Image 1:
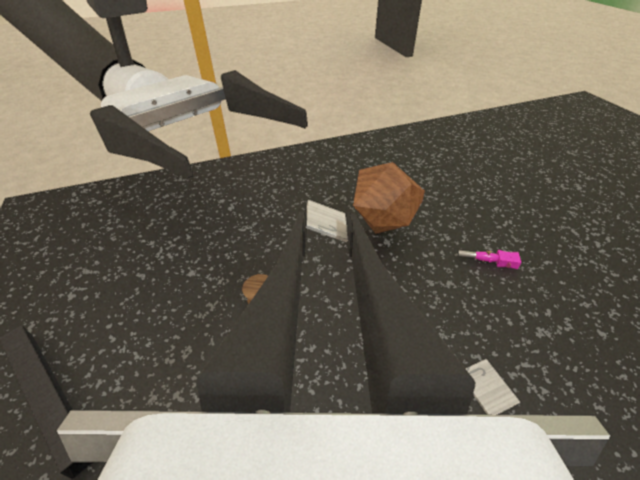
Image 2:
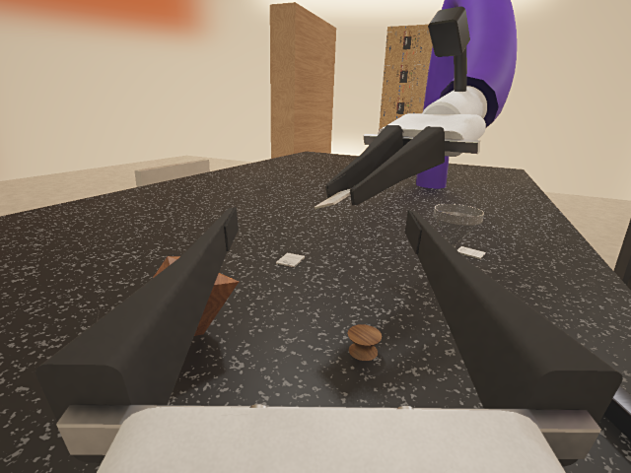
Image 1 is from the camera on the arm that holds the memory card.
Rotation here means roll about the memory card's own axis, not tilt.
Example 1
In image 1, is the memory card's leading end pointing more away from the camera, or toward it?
Away
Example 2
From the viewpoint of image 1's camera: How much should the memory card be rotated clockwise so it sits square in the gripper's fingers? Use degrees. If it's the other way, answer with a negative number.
-21
